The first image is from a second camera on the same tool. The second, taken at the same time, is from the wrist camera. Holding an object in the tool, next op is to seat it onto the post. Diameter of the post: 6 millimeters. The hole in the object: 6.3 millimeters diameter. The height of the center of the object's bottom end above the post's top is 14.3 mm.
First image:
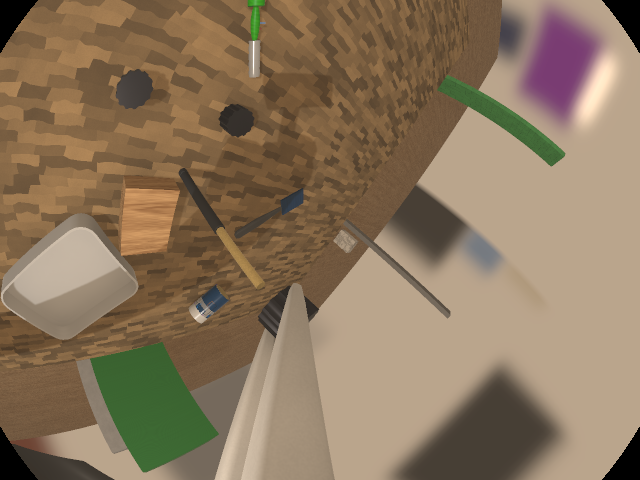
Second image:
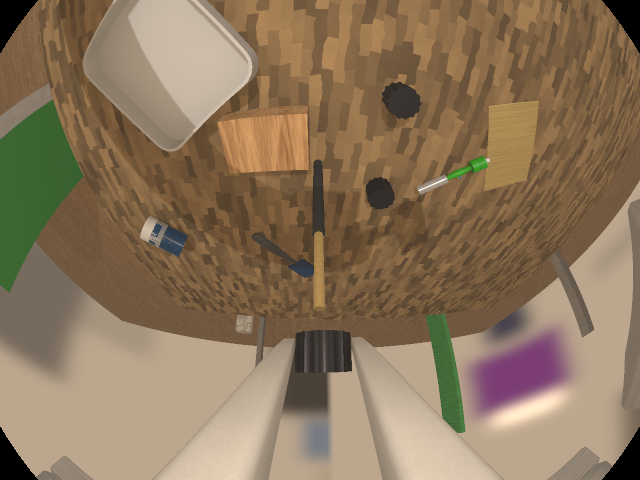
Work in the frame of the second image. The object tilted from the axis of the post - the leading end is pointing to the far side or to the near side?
Near side
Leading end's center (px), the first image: (276, 303)
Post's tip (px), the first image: (261, 285)
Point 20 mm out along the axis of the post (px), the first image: (282, 312)
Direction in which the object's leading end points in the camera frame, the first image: [-0.74, -0.62, 0.27]
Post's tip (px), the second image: (319, 308)
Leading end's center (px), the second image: (323, 334)
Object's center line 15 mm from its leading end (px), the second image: (323, 364)
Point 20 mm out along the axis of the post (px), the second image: (319, 345)
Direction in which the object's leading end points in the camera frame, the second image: [-0.01, -0.85, 0.53]
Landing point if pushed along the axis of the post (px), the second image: (322, 308)
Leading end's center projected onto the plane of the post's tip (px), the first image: (260, 284)
